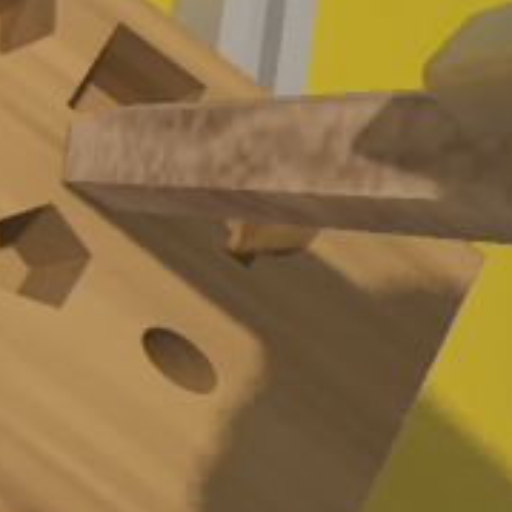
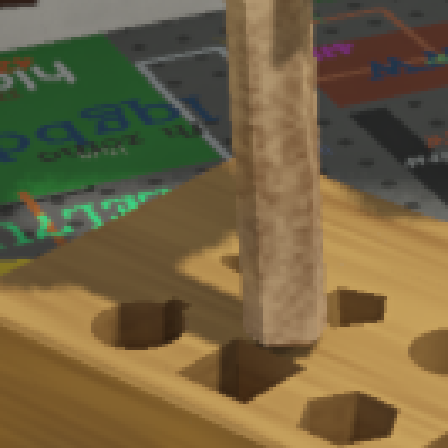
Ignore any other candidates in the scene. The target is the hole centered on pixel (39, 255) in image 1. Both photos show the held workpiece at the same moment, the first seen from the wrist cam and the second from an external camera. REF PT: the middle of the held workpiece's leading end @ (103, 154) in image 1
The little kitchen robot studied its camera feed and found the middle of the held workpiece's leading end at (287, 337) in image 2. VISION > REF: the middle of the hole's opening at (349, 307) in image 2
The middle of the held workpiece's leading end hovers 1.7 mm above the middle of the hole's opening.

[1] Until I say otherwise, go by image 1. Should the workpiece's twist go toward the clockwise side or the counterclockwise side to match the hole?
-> counterclockwise
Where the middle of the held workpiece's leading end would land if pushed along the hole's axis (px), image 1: (97, 157)
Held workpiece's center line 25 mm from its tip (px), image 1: (215, 156)

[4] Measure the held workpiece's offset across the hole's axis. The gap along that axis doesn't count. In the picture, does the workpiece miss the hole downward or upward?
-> It misses upward in the picture.

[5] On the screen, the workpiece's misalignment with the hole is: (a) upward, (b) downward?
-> (a) upward
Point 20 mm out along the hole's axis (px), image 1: (111, 237)
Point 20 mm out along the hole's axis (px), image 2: (349, 218)
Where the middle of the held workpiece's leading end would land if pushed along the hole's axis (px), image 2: (287, 345)

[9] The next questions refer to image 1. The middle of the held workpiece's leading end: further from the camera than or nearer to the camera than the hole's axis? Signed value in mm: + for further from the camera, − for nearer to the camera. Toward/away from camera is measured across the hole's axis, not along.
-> 15.2
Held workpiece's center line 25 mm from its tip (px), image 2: (280, 212)
